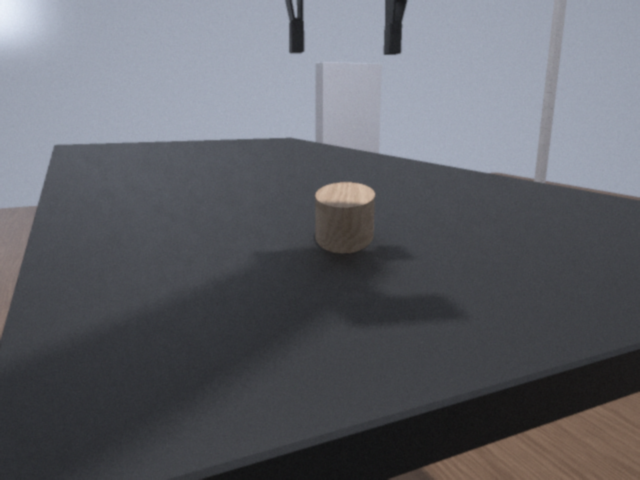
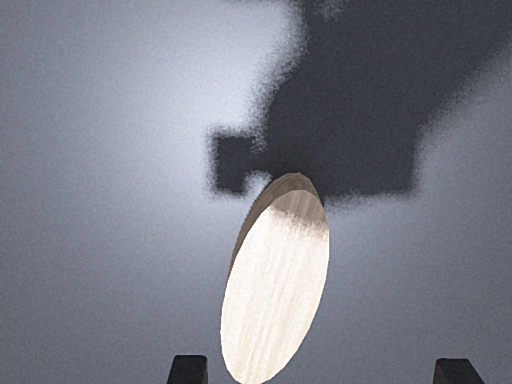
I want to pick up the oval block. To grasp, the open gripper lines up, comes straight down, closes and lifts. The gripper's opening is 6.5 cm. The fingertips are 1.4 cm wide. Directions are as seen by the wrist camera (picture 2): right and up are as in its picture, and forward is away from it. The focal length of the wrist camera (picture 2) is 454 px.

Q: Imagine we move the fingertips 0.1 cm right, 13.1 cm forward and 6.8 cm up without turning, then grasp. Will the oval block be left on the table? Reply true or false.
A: true

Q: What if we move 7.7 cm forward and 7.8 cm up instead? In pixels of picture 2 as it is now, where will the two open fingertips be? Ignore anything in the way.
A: (225, 142) and (367, 143)

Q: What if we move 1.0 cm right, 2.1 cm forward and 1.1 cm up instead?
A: (244, 321) and (437, 323)
